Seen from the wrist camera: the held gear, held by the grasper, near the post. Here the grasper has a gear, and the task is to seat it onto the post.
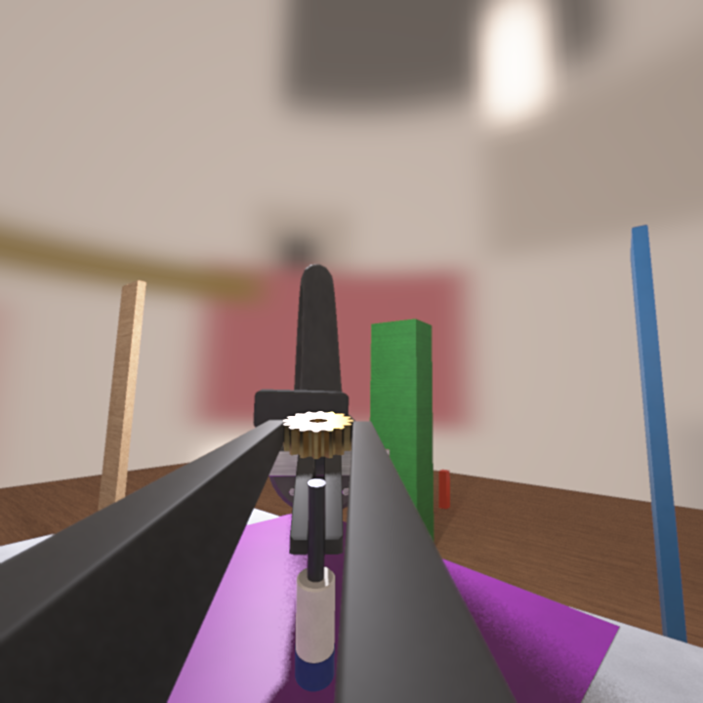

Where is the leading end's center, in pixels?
(318,446)
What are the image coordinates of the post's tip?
(317,482)
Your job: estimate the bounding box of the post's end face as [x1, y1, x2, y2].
[308, 479, 325, 486]
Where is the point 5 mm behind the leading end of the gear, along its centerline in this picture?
(318,430)
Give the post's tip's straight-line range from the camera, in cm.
11.8 cm
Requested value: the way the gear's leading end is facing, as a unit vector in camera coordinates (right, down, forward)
[0.00, 1.00, 0.07]
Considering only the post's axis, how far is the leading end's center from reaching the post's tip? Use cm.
1.1 cm
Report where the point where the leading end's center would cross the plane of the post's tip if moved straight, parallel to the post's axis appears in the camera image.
(318,480)
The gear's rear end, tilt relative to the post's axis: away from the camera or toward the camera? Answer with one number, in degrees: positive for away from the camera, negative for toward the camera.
-1
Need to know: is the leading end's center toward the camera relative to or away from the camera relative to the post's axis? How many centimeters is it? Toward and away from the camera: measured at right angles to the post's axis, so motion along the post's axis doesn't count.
0.2 cm away
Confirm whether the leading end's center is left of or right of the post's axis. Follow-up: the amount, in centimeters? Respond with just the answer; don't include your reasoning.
0.0 cm
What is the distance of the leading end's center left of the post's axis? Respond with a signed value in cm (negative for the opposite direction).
0.0
